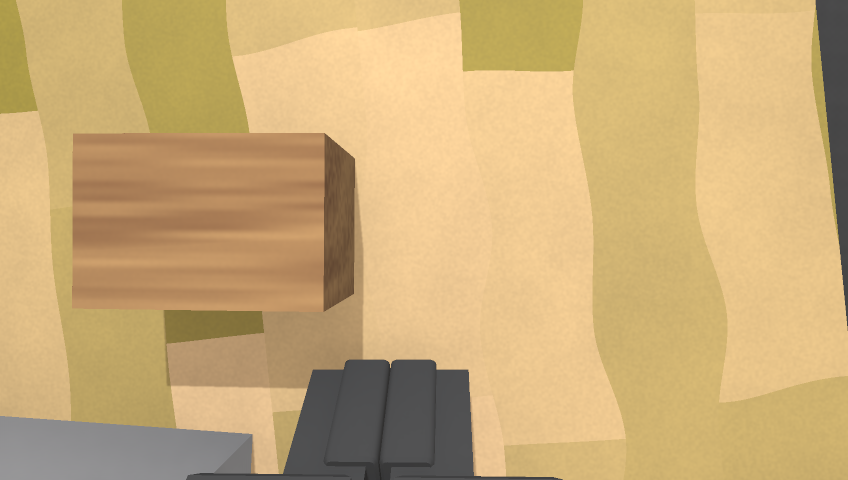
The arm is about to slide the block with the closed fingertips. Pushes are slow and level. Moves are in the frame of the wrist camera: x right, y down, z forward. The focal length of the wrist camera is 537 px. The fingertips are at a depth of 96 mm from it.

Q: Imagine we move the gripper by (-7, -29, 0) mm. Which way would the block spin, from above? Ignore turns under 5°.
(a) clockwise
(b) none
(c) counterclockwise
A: c

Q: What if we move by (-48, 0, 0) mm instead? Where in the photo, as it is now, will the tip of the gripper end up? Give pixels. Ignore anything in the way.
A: (125, 396)

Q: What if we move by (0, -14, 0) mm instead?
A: (393, 315)

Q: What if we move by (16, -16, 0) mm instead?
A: (481, 307)

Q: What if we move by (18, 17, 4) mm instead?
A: (494, 478)
